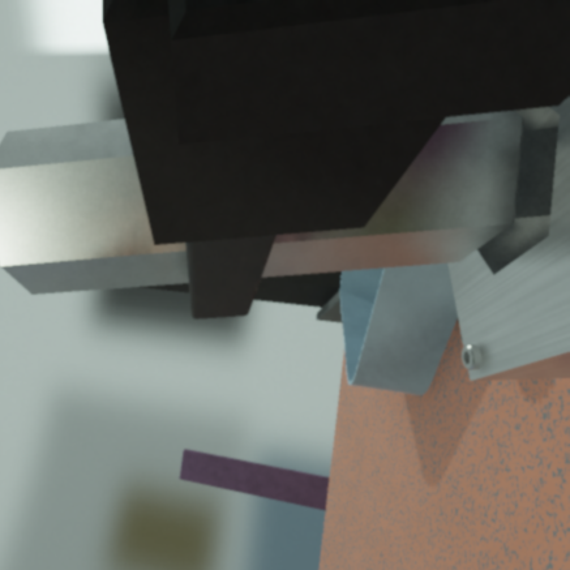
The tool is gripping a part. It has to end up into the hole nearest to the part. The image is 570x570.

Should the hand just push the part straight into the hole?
No. Tilt the part's back end 7° further from the camera, pivoting on its leading end. Shift the part 1.8 mm toward the bottom of the picture and 6.1 mm nearer to the camera. Then guide it straight in.
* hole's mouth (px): [499, 179]
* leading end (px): [468, 175]
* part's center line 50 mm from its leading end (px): [258, 194]
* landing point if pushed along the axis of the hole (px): [486, 173]
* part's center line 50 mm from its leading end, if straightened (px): [256, 198]
